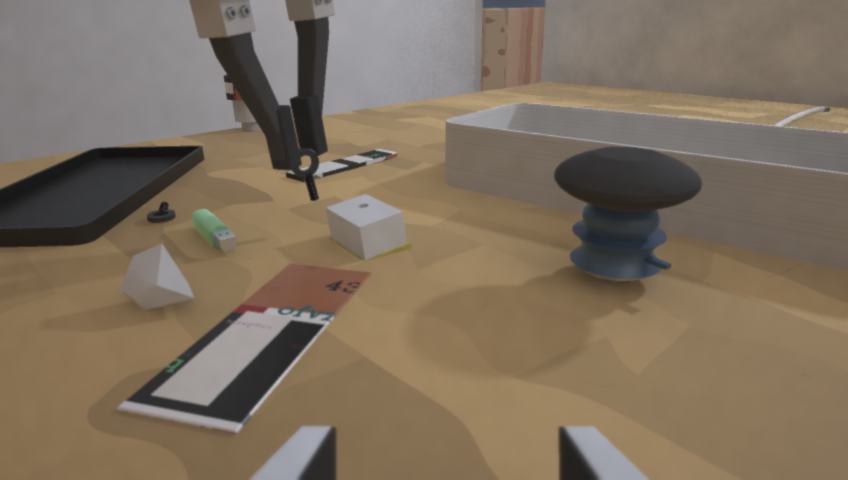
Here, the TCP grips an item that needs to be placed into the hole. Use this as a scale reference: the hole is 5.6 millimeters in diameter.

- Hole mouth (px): (363, 205)
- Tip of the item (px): (314, 199)
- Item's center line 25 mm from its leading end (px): (302, 155)
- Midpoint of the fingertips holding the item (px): (301, 159)
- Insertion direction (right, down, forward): [0.10, 0.90, 0.43]
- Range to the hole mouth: 29.0 cm
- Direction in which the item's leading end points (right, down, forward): [0.15, 0.86, 0.50]
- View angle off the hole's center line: 69°
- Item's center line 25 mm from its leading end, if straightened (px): (305, 154)
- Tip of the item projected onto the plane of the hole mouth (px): (314, 200)

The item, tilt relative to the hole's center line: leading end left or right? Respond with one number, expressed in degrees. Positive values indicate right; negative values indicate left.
3

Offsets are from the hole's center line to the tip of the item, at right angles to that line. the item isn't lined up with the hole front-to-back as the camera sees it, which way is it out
back, away from the camera

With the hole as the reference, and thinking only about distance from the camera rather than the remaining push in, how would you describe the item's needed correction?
Closer to the camera
